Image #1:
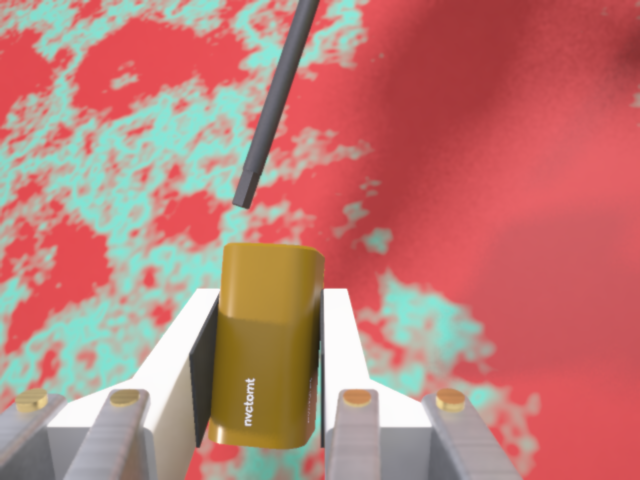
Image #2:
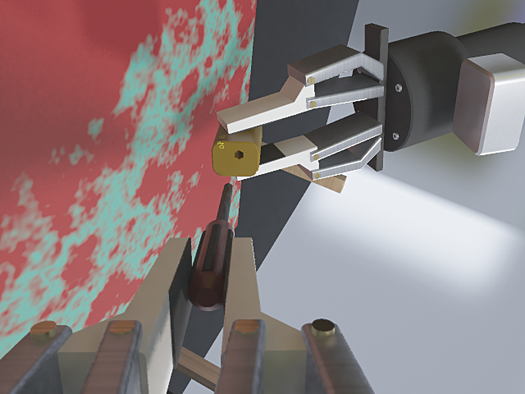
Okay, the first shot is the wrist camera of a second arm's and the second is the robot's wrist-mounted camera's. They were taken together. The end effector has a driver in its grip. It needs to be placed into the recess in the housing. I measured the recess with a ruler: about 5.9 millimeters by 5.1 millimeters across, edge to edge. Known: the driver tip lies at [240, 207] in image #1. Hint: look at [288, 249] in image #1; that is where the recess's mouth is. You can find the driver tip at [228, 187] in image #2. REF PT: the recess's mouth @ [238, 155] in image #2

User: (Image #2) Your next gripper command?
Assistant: Swing the driver's back end 16 degrees further from the camera, pivoting on its leading end. Twist it 4 degrees anticlockwise, as seen from its back end. Move the driver 2.1 mm to the right and 15.9 mm nearer to the camera. Then guide it straight in.
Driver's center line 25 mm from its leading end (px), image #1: [269, 120]
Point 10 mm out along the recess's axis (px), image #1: [290, 211]
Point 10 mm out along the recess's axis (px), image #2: [237, 162]
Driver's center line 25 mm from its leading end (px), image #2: [226, 199]
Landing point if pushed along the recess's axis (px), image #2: [230, 177]
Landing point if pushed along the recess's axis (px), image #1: [236, 249]
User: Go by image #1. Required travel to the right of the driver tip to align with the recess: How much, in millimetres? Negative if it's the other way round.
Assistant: 13.3
